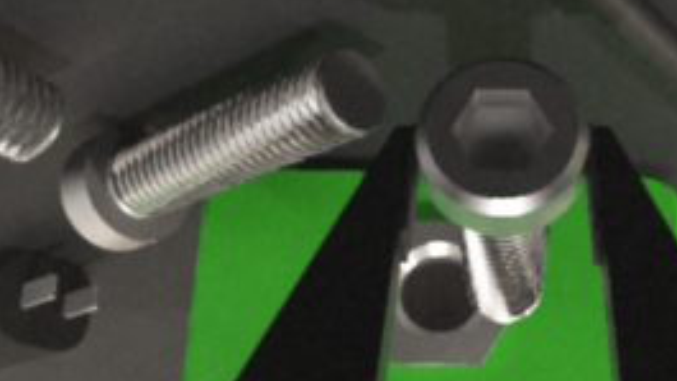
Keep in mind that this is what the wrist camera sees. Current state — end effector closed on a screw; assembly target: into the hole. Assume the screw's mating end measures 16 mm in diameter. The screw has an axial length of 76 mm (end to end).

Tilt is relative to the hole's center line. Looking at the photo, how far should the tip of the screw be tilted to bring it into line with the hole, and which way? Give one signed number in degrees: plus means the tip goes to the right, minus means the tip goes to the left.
-2.3°

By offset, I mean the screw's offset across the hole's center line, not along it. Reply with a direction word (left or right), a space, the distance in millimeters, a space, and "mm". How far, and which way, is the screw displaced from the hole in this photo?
right 13.1 mm
